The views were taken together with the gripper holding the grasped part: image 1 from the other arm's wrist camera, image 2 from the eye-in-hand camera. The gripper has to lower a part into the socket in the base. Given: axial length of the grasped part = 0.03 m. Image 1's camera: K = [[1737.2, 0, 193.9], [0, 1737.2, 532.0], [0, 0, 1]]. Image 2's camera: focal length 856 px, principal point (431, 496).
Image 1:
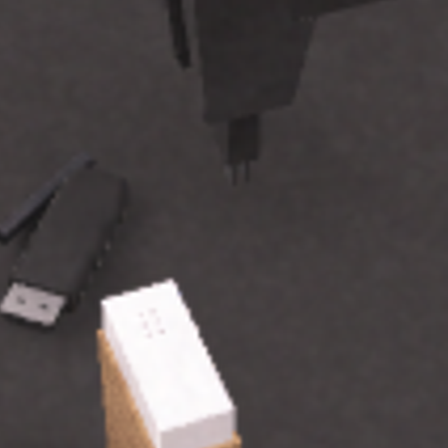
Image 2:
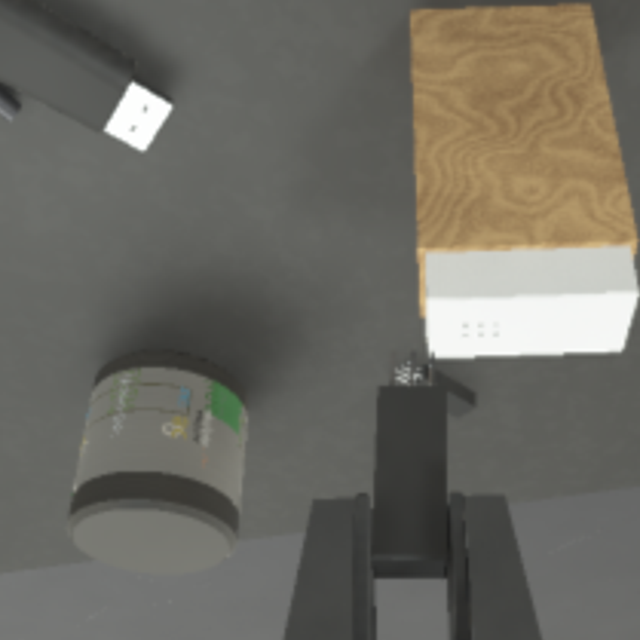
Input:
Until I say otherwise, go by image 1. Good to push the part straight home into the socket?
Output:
No. Shift the part 16.6 mm left and 17.7 mm to the near side. Then slide it straight in.
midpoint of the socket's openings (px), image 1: (150, 322)
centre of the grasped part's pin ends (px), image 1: (235, 174)
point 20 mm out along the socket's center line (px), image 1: (147, 254)
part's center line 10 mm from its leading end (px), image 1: (235, 134)
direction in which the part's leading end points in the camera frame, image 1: [0.02, 0.56, 0.83]
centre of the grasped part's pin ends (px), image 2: (413, 358)
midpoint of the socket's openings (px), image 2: (480, 330)
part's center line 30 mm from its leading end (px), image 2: (409, 566)
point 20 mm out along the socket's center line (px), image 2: (488, 431)
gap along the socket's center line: 22.1 mm
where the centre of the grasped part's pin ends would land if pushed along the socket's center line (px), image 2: (409, 235)
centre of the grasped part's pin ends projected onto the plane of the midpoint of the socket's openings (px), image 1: (234, 252)
